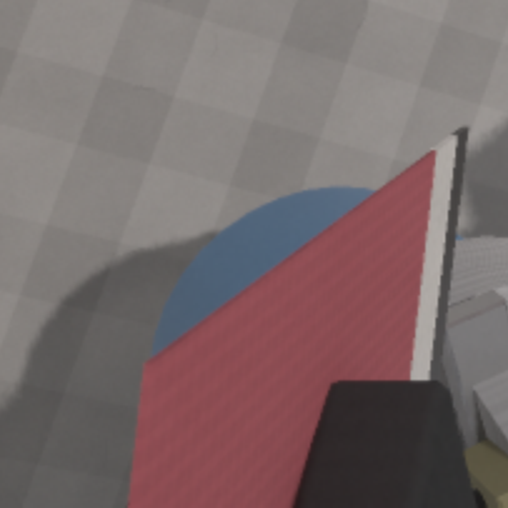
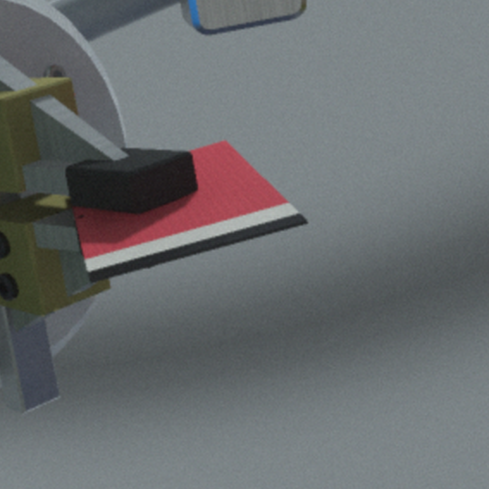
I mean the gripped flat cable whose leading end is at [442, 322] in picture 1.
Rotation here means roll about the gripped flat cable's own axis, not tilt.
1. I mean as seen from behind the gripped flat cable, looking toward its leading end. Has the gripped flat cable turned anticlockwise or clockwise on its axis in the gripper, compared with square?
Clockwise
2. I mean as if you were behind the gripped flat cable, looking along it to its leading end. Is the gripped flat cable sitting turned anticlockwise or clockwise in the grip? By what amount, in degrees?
Clockwise, 7°
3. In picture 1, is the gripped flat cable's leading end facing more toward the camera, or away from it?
Away
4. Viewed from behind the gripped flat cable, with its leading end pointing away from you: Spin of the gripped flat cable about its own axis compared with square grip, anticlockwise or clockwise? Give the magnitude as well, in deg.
Clockwise, 7°
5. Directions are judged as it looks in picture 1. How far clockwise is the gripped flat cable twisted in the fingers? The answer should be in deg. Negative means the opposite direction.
7
